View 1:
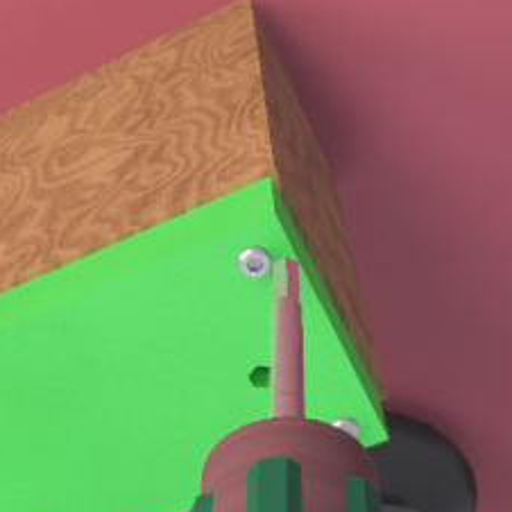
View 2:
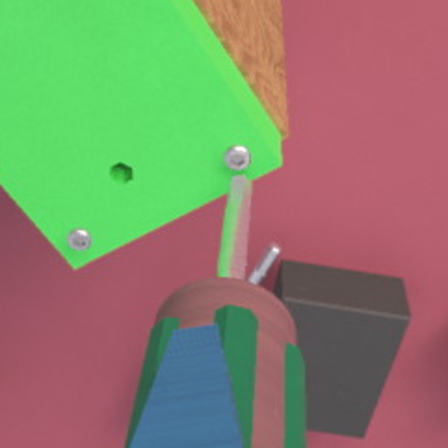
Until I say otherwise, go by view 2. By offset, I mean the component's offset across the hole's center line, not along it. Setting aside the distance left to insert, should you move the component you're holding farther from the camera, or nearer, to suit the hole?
Farther

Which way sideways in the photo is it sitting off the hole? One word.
right

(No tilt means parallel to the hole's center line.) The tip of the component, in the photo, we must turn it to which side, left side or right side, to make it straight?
left

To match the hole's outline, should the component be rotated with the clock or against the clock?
against

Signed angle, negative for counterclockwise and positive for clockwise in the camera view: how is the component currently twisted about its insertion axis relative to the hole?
21°

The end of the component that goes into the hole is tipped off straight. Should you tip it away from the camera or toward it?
toward
